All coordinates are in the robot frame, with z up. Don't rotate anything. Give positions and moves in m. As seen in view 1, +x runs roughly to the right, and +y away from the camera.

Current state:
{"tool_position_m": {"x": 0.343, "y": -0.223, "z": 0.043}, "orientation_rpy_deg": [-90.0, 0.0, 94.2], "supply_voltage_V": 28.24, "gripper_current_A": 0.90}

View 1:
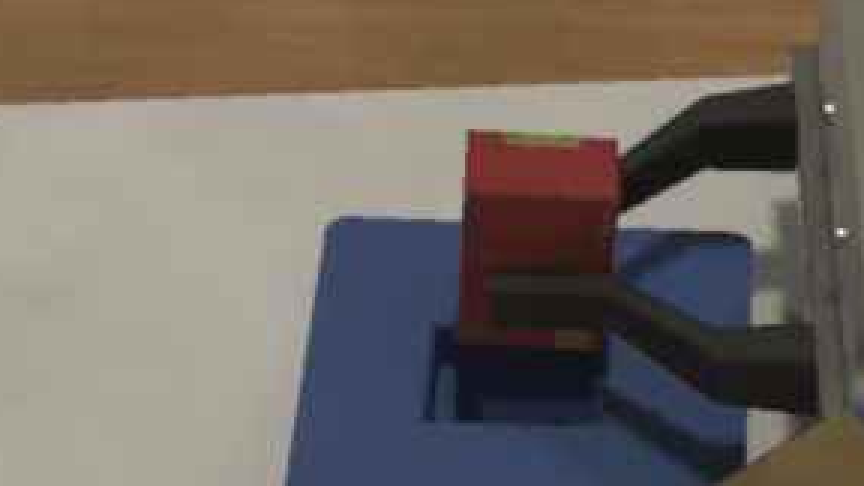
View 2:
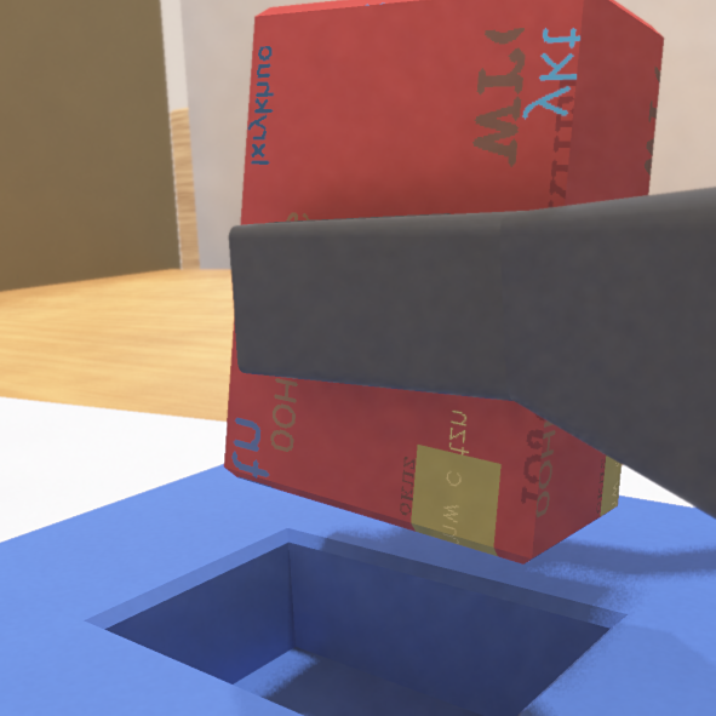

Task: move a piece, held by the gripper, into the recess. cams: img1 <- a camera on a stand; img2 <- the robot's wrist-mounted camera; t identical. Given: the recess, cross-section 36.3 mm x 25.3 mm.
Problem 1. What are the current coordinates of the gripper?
{"x": 0.343, "y": -0.223, "z": 0.043}
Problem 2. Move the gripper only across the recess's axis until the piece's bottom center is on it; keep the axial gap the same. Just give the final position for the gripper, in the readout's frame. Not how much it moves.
{"x": 0.341, "y": -0.231, "z": 0.043}
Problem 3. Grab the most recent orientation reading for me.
[-90.0, 0.0, 94.2]
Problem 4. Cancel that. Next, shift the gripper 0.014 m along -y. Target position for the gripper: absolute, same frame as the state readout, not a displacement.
{"x": 0.343, "y": -0.237, "z": 0.043}
